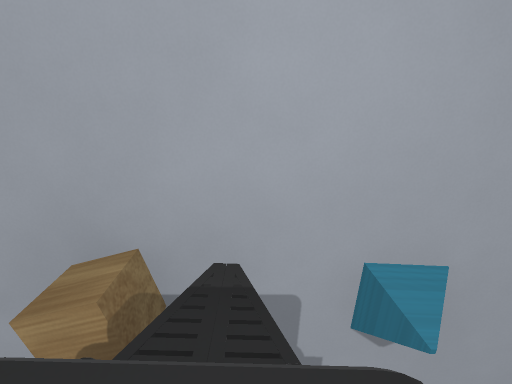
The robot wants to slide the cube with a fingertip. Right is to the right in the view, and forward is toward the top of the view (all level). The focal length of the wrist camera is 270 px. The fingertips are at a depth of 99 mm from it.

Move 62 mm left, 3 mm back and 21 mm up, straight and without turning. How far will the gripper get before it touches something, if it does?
About 22 mm

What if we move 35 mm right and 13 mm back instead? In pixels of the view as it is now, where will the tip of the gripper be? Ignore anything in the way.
(320, 299)

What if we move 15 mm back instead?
(228, 304)

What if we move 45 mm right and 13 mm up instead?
(361, 297)

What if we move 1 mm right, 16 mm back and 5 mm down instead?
(230, 297)

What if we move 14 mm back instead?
(227, 301)
